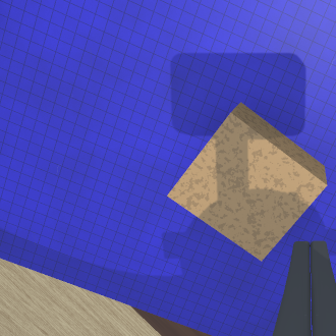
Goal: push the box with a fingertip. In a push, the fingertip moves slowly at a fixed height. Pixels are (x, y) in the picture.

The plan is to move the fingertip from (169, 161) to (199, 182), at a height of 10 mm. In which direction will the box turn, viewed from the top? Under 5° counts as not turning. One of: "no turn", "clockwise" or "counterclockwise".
counterclockwise
